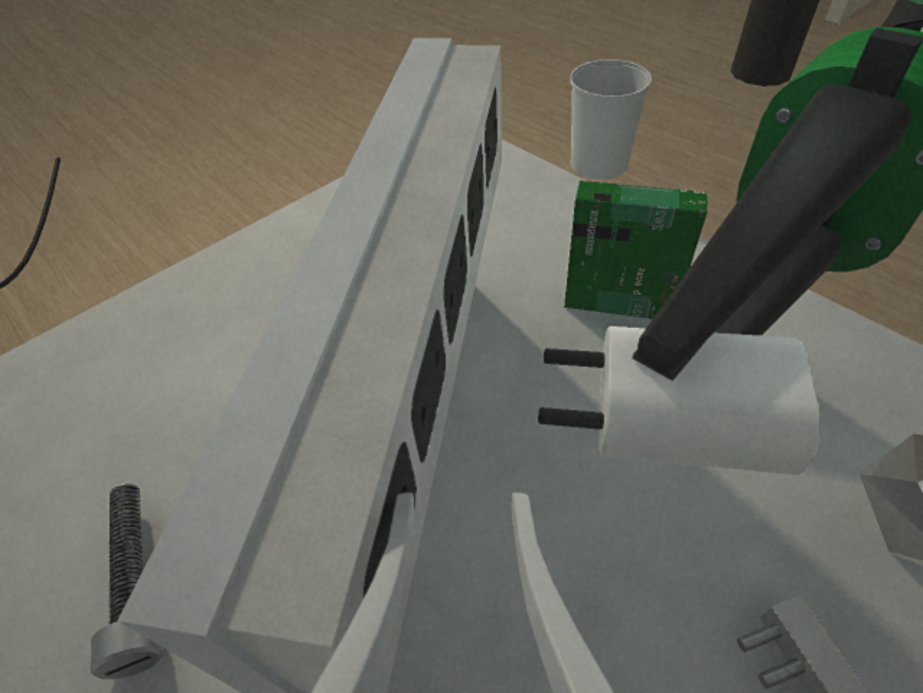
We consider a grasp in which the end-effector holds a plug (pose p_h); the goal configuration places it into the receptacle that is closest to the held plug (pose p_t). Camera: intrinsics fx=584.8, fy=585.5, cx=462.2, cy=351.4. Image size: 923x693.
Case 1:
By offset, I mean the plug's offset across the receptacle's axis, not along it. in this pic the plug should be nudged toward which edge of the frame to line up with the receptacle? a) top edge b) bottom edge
b
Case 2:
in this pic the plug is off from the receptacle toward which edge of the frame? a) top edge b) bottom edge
a
